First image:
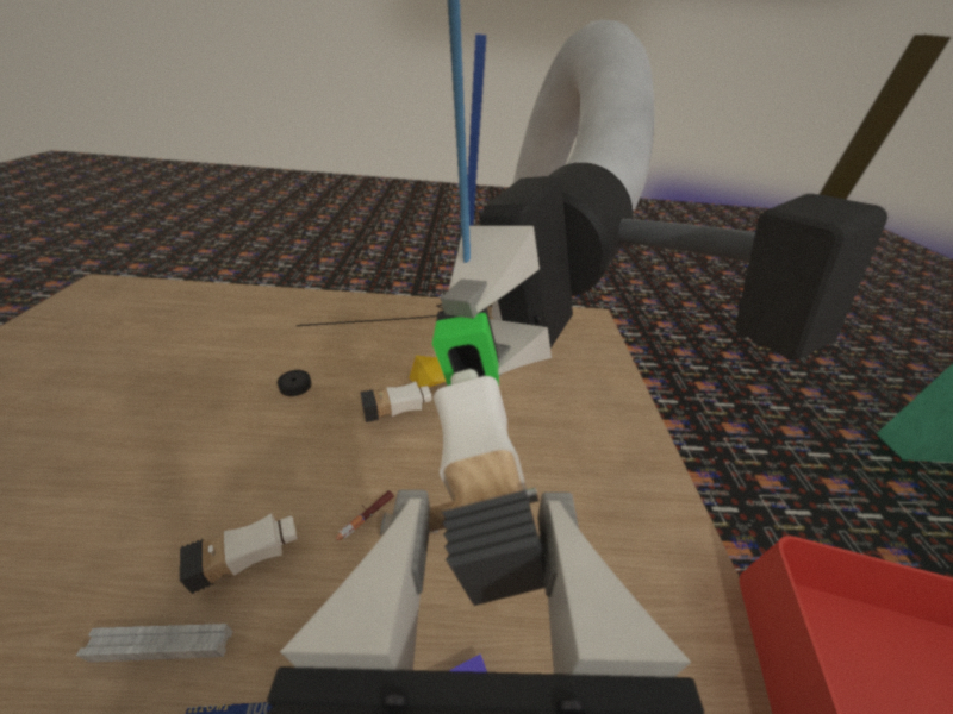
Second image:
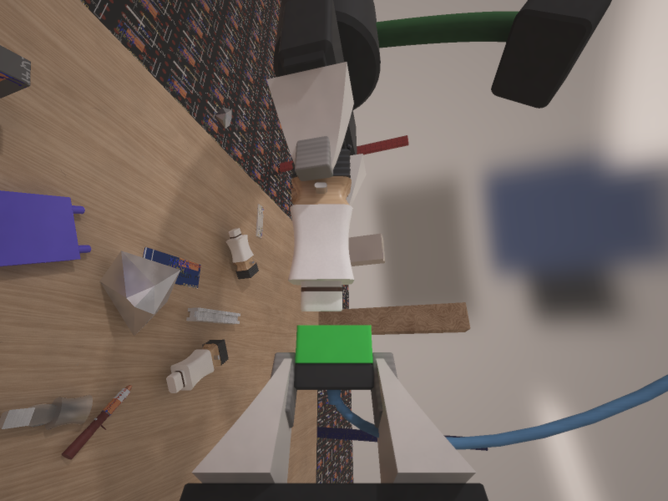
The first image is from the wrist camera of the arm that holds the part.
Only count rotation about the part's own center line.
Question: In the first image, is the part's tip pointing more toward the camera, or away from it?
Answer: Away
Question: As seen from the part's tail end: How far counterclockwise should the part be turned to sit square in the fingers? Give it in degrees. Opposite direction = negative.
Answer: -13
